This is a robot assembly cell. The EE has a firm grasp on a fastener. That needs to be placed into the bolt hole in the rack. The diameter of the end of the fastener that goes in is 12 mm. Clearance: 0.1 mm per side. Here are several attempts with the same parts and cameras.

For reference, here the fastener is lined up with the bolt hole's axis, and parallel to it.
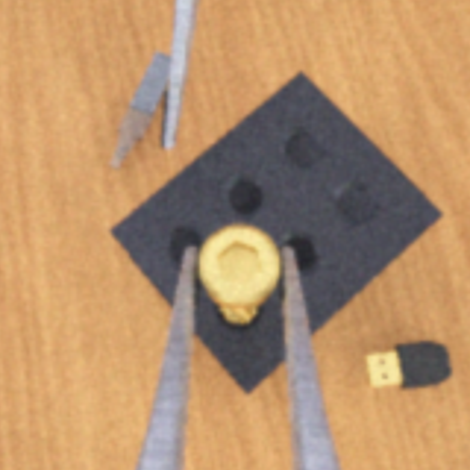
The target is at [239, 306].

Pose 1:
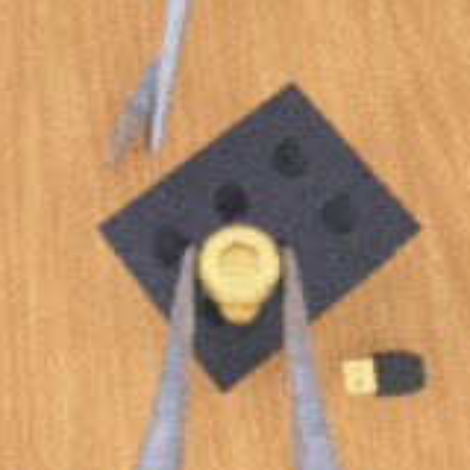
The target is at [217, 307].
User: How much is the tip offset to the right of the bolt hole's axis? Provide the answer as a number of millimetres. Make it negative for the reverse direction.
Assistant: 7.4
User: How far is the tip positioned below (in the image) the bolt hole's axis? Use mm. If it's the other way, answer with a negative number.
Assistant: 0.5
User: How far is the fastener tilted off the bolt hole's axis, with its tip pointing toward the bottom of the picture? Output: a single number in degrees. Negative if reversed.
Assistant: 0
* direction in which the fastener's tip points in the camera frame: [0.01, 0.28, 0.96]
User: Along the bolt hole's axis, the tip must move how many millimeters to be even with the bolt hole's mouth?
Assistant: Hard to tell when looking along the axis: roughly 0 to 13 mm. A side view would settle it.

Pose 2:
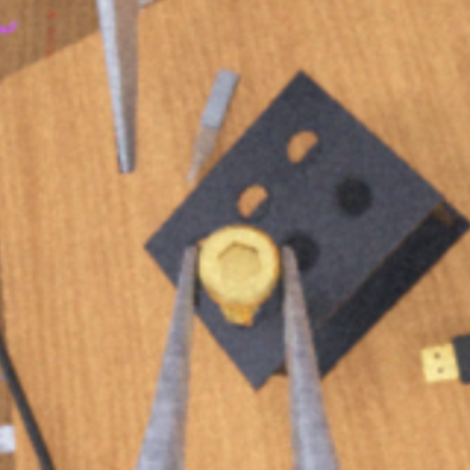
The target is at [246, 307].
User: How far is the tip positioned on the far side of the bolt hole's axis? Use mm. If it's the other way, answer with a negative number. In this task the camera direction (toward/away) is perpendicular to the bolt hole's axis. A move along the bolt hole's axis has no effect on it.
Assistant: -4.7
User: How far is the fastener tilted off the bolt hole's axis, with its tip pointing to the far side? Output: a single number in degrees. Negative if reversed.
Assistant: 27
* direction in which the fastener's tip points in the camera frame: [0.01, 0.28, 0.96]
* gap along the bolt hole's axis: 14.3 mm

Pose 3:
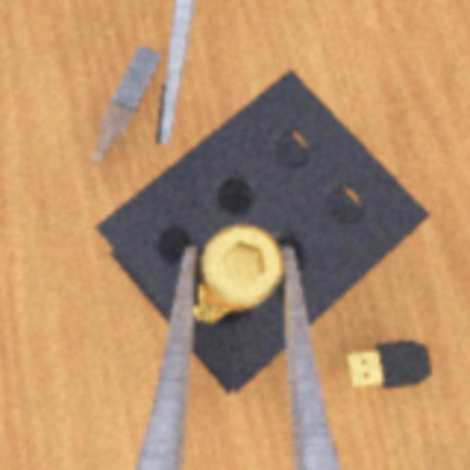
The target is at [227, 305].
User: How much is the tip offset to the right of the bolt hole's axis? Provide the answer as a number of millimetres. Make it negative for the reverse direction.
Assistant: -6.6
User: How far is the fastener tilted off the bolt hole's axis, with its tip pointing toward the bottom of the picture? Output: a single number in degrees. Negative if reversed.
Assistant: 0
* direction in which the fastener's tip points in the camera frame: [-0.14, 0.27, 0.95]
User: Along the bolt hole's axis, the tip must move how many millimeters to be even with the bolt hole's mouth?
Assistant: Hard to tell when looking along the axis: roughly 0 to 4 mm. A side view would settle it.

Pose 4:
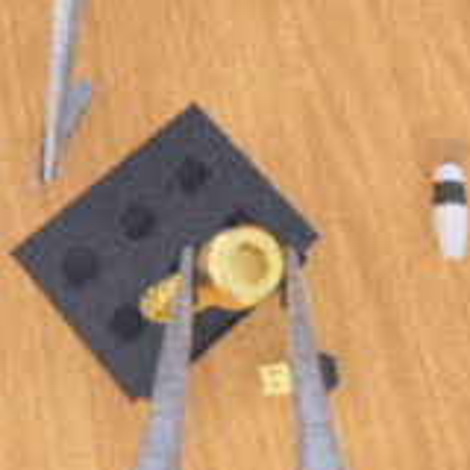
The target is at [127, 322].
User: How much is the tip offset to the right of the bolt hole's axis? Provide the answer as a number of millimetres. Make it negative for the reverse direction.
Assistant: 14.2
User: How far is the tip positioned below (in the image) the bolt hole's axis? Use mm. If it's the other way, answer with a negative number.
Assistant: -2.9
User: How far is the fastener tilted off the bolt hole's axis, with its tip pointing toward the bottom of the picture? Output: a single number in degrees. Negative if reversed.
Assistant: 0
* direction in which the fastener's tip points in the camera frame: [-0.35, 0.26, 0.90]
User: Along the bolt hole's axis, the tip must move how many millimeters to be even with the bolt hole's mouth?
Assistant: Hard to tell when looking along the axis: roughly 3 to 32 mm. A side view would settle it.

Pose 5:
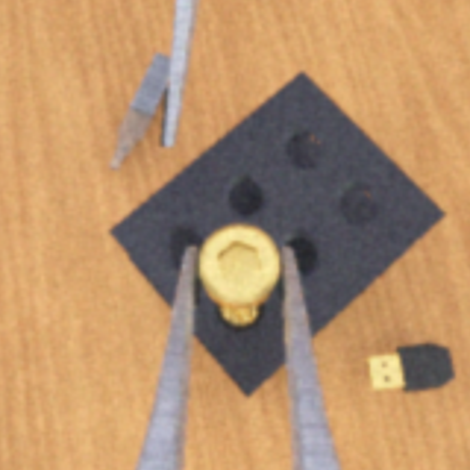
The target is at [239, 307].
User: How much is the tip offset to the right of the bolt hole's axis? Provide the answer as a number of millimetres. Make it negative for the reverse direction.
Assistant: 0.0
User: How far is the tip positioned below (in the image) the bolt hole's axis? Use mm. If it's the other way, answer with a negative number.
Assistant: 0.0
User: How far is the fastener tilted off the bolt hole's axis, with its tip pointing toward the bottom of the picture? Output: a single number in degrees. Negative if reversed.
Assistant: 0
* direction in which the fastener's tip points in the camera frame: [0.01, 0.28, 0.96]
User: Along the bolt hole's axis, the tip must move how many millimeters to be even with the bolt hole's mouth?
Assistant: Hard to tell when looking along the axis: roughly 0 to 3 mm. A side view would settle it.

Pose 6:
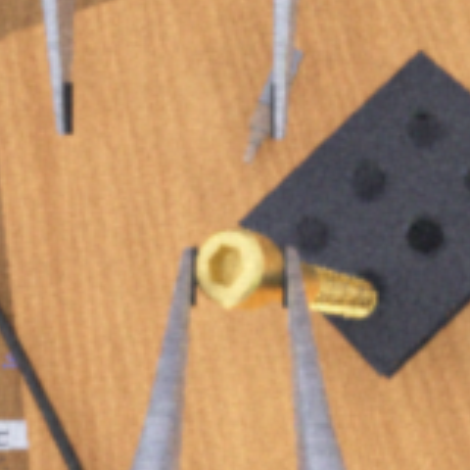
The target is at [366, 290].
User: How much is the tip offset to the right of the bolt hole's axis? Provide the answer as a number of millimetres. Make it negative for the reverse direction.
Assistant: -1.6
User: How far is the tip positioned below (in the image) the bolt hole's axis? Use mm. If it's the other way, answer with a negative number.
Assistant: 4.4
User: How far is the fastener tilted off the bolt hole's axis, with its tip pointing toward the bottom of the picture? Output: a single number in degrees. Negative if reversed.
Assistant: 0
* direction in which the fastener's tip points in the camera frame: [0.52, 0.22, 0.82]
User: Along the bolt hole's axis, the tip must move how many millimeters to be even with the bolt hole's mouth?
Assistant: Hard to tell when looking along the axis: roughly 0 to 16 mm. A side view would settle it.

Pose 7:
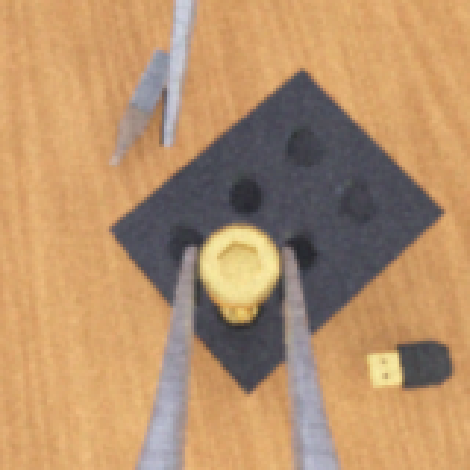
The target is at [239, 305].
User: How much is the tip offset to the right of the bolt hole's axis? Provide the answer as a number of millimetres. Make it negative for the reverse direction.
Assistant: -0.1
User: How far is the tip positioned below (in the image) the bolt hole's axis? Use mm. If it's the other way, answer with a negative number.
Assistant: 0.0
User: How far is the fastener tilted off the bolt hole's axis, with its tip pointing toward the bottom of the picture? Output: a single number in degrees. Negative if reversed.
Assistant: 0
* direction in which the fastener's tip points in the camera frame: [0.01, 0.28, 0.96]
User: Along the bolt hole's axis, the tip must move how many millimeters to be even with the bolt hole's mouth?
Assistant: Hard to tell when looking along the axis: roughly 0 to 3 mm. A side view would settle it.
